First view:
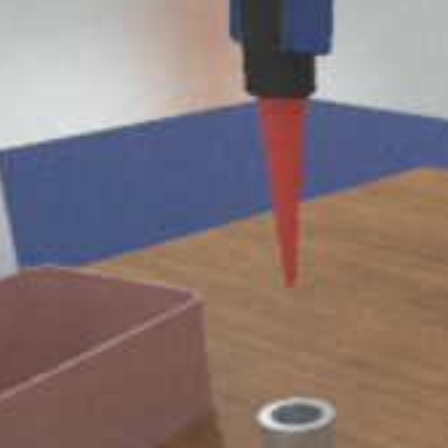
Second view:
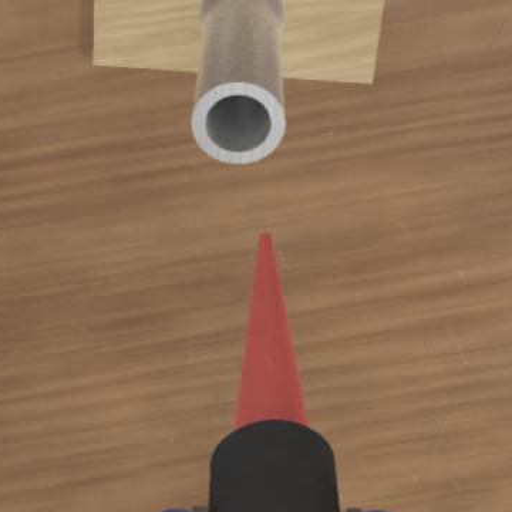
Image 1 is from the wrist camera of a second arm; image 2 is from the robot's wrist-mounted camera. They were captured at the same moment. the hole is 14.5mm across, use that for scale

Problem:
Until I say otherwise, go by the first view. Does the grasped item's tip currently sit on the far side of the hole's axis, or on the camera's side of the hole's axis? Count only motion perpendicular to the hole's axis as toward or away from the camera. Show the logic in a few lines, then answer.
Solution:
The first view: tip at (290, 285), hole at (296, 414)
The second view: tip at (265, 237), hole at (238, 123)
Let g be the gap along the axis, d the offset away from the first view's camera, and s the offset to the right in the first view
s ≈ 0.8 mm
In the first view it looks 33.4 mm out along the axis: 0.91 g + 0.42 d = 33.4
In the second view it looks 5.7 mm across the axis (right is positive): 0.85 d - 0.52 s = 5.7
Solving: g = 33.4 mm, d = 7.2 mm
Answer: far side
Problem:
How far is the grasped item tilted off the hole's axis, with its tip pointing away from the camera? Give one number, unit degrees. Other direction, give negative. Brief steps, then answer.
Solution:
If it were straight, the grasped item would be seen about 72° from end-on
It's seen about 73° from end-on
Its tail end leans 73 - 72 = 1° away from the camera, so its tip points towards the camera
Answer: -1
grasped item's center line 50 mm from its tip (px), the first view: (280, 78)
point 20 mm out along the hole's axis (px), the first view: (291, 344)
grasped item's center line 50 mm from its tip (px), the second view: (273, 481)
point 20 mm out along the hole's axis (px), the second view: (236, 175)
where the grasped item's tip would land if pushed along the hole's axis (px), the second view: (263, 142)
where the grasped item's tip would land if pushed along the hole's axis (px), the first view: (298, 403)
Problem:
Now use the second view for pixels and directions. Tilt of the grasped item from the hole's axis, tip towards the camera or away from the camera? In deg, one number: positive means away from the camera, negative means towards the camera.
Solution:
-2
